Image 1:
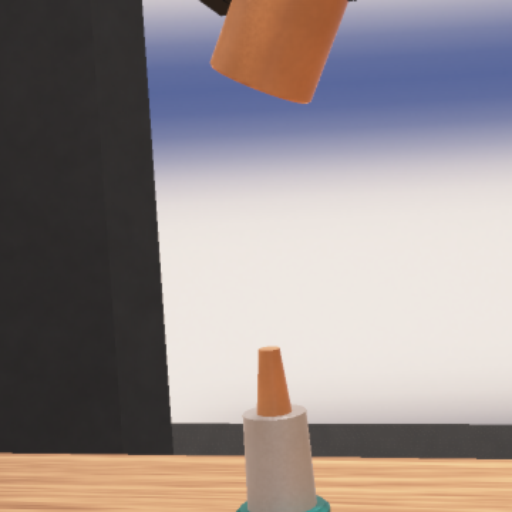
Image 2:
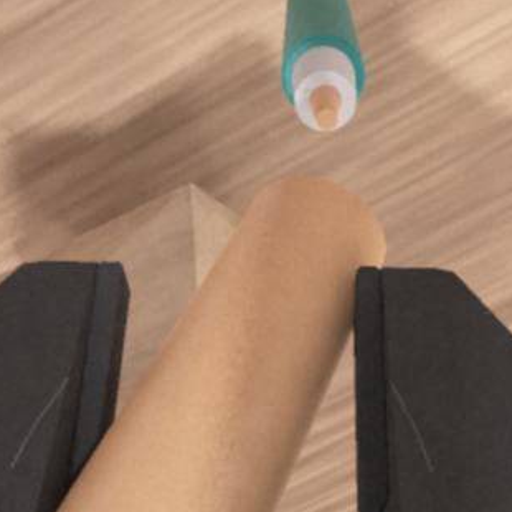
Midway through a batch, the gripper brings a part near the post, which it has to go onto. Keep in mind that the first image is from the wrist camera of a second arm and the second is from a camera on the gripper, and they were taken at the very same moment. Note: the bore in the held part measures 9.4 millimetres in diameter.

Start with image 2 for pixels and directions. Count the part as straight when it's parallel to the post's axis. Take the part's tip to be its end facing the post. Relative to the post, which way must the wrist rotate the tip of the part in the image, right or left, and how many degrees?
Left, 21 degrees
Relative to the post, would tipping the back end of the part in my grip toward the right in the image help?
Yes
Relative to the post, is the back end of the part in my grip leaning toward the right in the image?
No
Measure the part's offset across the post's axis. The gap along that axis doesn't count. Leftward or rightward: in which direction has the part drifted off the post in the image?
Leftward
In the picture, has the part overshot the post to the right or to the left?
It has overshot to the left.
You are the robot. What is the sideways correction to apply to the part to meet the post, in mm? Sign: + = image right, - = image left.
+1.5 mm
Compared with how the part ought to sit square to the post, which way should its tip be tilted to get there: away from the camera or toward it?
Away from the camera
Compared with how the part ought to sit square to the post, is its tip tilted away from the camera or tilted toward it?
Toward it
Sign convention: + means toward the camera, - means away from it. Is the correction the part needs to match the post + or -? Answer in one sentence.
The correction is +.
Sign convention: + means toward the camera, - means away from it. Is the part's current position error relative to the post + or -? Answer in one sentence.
The error is -.
